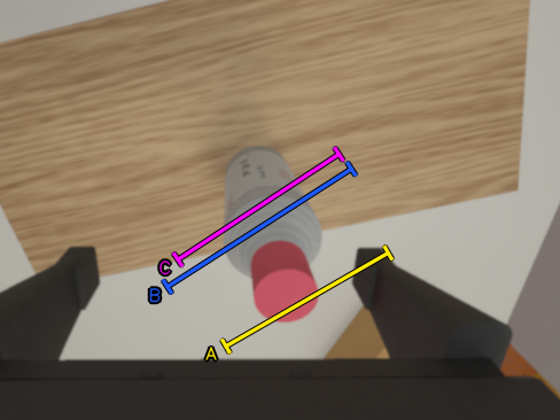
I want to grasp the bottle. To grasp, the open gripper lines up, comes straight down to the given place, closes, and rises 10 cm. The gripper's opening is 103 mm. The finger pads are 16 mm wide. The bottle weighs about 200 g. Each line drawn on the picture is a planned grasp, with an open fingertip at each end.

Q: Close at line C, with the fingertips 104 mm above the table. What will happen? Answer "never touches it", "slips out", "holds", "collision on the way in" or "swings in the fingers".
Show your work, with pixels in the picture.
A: Open fingertips: (177, 259) and (338, 154)
Way in: clear.
The fingers overlap it by 13 mm from their tips.
They meet a corner or a slope.
That's too steep for friction to hold.
Answer: slips out
